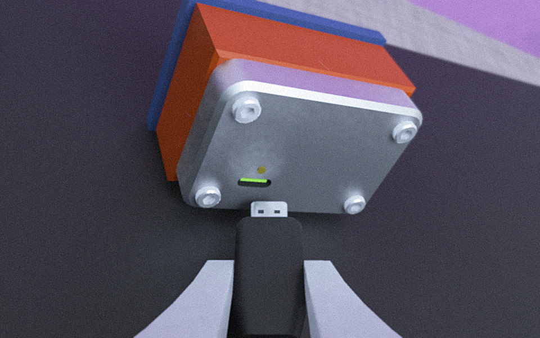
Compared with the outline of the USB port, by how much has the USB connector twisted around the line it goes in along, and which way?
Anticlockwise, 22°.
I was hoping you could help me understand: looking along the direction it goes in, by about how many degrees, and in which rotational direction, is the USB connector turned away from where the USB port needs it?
22° counterclockwise
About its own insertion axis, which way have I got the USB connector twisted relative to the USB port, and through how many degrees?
Counterclockwise, through 22 degrees.
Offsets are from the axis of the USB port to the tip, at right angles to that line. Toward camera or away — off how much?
4.4 mm away from the camera.
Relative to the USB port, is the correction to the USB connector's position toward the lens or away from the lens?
Toward the lens
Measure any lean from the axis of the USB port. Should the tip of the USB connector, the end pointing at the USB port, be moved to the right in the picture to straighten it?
No
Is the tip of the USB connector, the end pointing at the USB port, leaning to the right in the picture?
Yes
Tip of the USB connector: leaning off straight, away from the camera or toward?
Away
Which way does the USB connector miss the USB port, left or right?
right
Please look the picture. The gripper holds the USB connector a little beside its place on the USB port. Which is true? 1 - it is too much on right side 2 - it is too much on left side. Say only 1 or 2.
1
